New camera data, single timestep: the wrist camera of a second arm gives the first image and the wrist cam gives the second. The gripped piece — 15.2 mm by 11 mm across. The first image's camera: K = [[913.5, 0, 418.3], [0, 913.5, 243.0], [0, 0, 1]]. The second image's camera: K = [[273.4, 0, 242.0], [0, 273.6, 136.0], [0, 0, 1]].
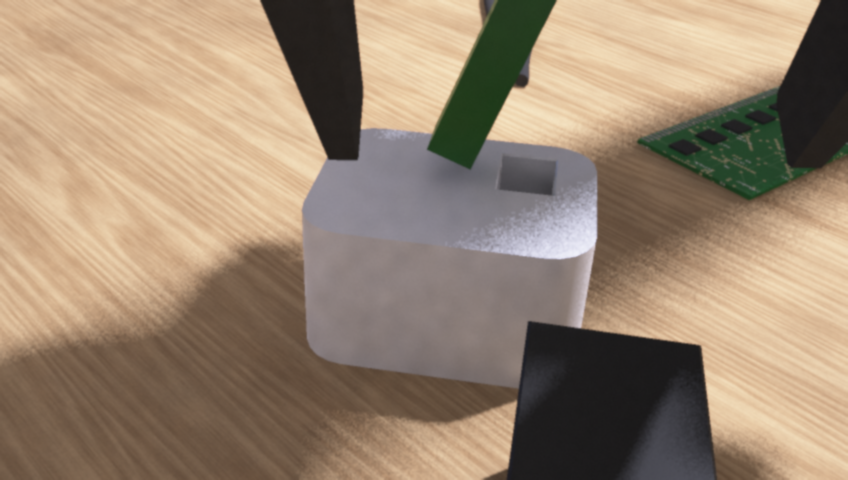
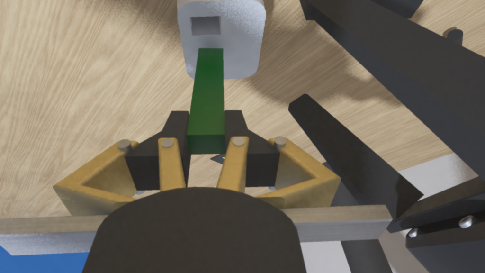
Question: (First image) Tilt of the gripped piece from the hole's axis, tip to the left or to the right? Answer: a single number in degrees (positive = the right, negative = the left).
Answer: -21
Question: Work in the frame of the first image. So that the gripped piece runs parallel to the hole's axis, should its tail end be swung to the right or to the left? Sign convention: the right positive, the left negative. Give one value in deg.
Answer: -21
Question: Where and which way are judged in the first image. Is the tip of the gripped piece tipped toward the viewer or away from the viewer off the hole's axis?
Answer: Toward
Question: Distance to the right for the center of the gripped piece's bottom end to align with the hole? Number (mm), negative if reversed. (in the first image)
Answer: 18.2
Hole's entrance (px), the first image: (527, 173)
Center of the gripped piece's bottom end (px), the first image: (452, 146)
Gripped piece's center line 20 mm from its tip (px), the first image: (488, 73)
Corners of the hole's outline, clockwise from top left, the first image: (503, 154), (556, 159), (553, 195), (496, 188)
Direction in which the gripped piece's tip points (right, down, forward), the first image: [-0.39, 0.78, 0.50]
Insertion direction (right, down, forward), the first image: [-0.04, 0.83, 0.55]
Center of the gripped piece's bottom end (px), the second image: (211, 56)
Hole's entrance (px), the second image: (206, 26)
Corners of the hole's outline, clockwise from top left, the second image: (189, 17), (220, 16), (220, 34), (192, 35)
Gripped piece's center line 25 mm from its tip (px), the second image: (210, 76)
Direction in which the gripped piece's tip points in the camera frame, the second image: [-0.06, -0.66, 0.75]
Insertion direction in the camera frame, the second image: [-0.12, -0.88, 0.46]
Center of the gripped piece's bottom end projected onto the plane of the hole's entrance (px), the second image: (210, 49)
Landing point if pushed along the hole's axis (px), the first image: (451, 169)
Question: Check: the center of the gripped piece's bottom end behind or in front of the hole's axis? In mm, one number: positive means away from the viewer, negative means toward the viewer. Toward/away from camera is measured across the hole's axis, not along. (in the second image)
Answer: 18.2
